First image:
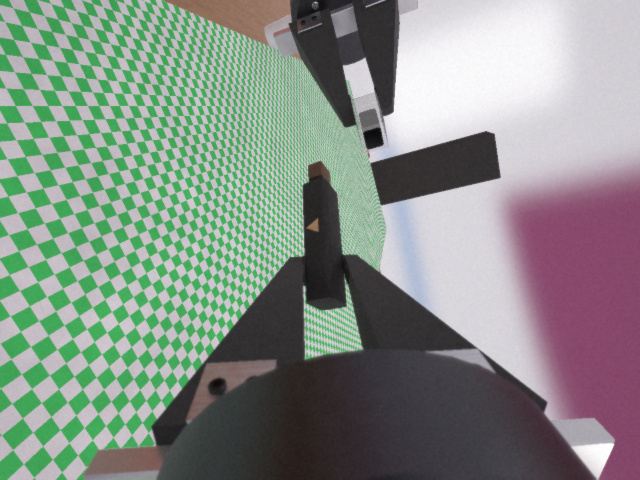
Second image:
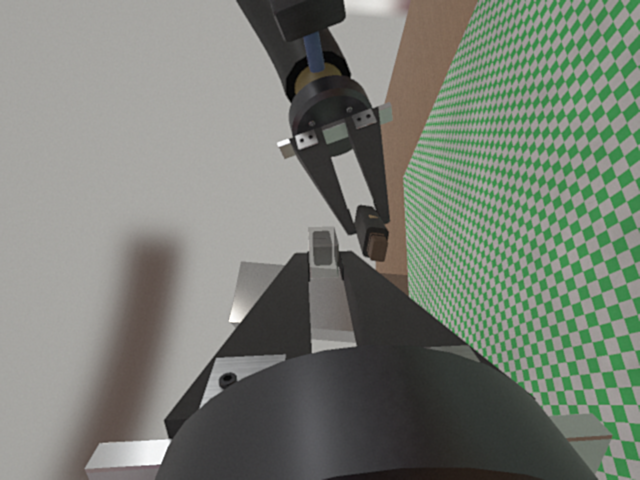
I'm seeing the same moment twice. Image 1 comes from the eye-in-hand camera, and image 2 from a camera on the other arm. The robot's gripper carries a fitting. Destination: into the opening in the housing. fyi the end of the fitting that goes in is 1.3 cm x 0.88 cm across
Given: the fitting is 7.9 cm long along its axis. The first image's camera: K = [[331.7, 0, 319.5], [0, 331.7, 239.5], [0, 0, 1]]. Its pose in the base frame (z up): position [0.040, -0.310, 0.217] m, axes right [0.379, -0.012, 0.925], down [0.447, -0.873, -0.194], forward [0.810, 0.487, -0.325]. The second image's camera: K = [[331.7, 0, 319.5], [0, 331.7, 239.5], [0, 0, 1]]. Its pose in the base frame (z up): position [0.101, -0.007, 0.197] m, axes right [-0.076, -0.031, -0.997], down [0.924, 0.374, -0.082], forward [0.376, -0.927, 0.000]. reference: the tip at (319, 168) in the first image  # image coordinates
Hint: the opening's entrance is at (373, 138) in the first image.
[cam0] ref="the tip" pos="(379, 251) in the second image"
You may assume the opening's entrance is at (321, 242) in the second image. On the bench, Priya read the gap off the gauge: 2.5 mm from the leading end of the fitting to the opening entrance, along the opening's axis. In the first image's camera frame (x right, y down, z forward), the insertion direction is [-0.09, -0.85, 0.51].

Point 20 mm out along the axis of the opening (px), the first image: (380, 166)
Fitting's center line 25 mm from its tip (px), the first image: (321, 206)
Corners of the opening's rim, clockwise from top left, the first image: (362, 131), (380, 126), (384, 145), (367, 150)
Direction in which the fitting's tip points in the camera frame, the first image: [-0.05, -0.90, 0.44]
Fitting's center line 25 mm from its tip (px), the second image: (373, 238)
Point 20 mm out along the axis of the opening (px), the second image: (319, 229)
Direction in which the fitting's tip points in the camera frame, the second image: [-0.01, 0.31, -0.95]
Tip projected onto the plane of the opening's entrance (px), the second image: (380, 253)
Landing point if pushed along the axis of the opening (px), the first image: (318, 165)
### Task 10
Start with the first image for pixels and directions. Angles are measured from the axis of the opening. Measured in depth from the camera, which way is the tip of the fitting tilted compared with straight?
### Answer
Toward the camera
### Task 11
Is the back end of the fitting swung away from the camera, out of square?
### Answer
Yes
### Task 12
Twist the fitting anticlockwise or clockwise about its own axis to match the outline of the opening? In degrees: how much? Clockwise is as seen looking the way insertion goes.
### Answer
8.6° clockwise
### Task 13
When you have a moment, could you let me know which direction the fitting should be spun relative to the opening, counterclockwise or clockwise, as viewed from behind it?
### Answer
Clockwise
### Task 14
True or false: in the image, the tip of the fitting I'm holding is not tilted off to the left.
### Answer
True
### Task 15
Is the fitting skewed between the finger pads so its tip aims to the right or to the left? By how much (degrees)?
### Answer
0.3° right
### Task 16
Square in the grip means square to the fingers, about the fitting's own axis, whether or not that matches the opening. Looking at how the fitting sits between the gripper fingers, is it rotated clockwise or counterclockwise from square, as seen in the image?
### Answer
Counterclockwise
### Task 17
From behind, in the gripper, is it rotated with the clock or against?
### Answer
against
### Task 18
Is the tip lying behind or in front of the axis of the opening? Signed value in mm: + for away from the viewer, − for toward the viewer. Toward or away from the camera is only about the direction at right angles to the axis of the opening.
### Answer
11.5
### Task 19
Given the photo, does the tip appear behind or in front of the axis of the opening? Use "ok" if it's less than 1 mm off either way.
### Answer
Behind
